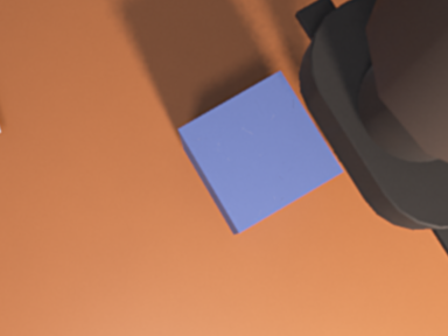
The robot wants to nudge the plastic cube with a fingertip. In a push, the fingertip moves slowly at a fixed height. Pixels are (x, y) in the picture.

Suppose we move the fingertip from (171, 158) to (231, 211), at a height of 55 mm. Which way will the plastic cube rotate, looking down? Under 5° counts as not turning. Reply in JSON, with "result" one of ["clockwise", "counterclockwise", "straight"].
{"result": "counterclockwise"}
